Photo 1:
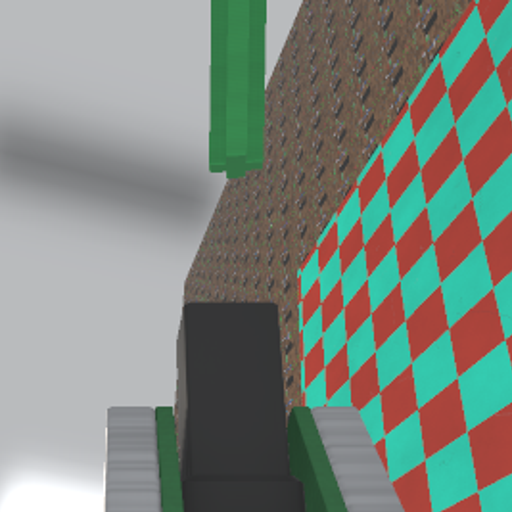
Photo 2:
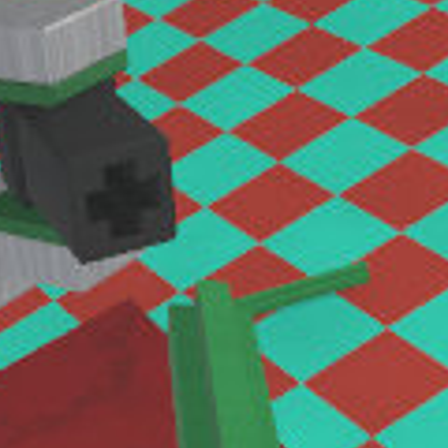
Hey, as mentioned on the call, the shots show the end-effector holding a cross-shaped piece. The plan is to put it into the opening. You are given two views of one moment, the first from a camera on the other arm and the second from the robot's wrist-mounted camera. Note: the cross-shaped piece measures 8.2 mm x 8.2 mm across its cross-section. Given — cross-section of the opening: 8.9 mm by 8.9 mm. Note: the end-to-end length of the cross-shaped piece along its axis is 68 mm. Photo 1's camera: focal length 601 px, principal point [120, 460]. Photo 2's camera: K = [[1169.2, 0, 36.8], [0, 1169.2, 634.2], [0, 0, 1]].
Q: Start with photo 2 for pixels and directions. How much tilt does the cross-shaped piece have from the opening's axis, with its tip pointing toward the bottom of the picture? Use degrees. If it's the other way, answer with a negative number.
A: -3
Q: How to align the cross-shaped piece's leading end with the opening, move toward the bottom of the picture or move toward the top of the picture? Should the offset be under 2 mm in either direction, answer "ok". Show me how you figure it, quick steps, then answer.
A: Tip at [207, 317], opening at [123, 202]
Gap along the axis ≈ 26.8 mm
Pushed straight in, it lands at [125, 227]
Its miss has a component of 25.2 px toward the bottom of the picture
Scale that way ≈ 8.38 px/mm
Offset = 25.2 / 8.38 = 3.0 mm
=> Up
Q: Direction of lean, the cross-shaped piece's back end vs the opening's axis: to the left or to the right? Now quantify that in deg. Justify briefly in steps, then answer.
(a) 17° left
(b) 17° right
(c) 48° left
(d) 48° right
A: Tip at [207, 317]
20 mm back along its center line: [224, 422]
If it were straight, that would be at [289, 407]
The difference has a component of 60.1 px to the left
At about 10.32 px/mm, that's 60.1 / 10.32 = 5.8 mm
Its back end leans asin(5.8 / 20) = 17° that way, so its tip points to the right
=> a
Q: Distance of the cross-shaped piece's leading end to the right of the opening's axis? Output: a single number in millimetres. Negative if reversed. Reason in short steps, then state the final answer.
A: Tip at [207, 317], opening at [123, 202]
Gap along the axis ≈ 26.8 mm
Pushed straight in, it lands at [125, 227]
Its miss has a component of 3.5 px to the right
Scale that way ≈ 7.98 px/mm
Offset = 3.5 / 7.98 = 0.4 mm
=> 0.4
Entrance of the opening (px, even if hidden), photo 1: [223, 323]
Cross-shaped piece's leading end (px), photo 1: [235, 167]
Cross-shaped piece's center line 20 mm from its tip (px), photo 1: [238, 35]
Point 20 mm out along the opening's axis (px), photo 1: [218, 204]
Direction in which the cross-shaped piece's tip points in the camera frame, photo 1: [-0.01, 1.00, 0.05]
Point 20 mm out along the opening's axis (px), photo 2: [182, 265]
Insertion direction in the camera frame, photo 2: [-0.26, -0.61, 0.75]
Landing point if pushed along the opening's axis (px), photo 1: [244, 322]
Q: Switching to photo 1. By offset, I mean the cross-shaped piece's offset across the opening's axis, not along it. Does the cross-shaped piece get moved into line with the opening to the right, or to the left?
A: left
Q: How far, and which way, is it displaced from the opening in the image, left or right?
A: 3.0 mm right
